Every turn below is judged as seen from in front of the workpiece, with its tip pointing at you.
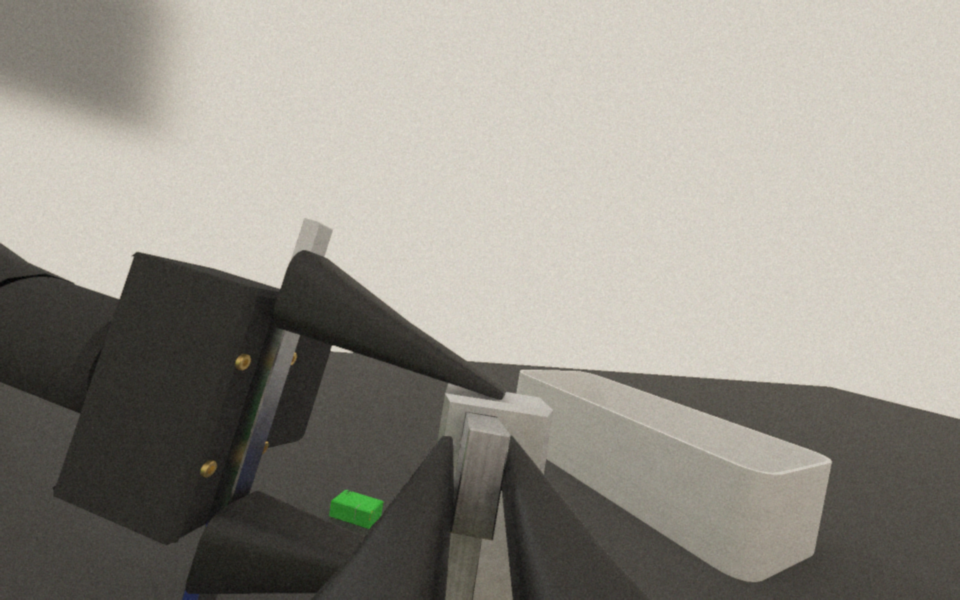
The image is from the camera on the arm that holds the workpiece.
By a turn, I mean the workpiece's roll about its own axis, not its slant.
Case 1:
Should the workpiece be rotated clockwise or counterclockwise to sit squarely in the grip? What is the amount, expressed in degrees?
11.2° clockwise
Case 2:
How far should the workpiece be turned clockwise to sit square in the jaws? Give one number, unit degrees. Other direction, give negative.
11.2
